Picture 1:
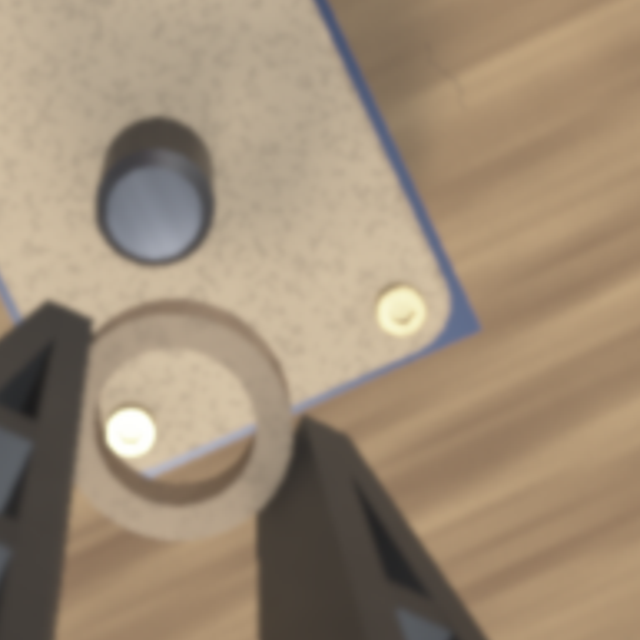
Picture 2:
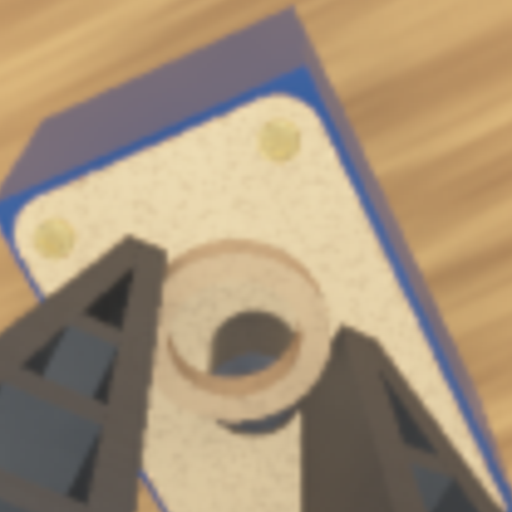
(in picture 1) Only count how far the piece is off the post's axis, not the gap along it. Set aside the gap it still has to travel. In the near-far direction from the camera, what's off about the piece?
It's too far from the camera.
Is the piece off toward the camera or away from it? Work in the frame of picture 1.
away
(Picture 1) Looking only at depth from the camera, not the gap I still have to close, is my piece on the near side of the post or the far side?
It's on the far side.
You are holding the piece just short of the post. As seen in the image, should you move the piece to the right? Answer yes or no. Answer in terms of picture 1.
No
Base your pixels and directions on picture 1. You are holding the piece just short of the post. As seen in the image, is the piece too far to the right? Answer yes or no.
Yes
